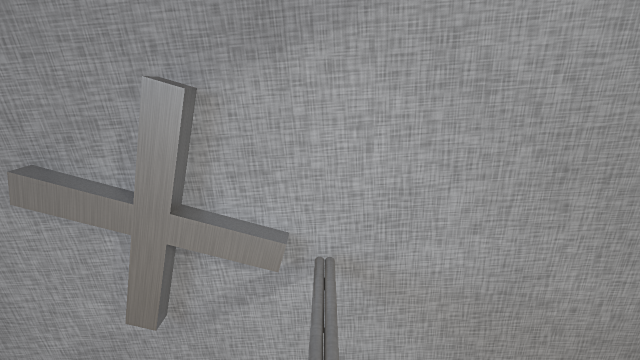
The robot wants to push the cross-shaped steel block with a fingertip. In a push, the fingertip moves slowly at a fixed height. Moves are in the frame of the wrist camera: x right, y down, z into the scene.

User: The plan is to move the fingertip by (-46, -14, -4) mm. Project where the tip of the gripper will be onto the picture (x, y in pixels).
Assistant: (246, 242)

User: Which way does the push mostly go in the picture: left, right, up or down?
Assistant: left

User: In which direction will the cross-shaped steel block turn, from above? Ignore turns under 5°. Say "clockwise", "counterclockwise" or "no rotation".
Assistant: no rotation

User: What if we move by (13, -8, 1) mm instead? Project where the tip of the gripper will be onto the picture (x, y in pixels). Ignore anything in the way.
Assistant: (346, 250)

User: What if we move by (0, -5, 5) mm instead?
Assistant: (324, 253)
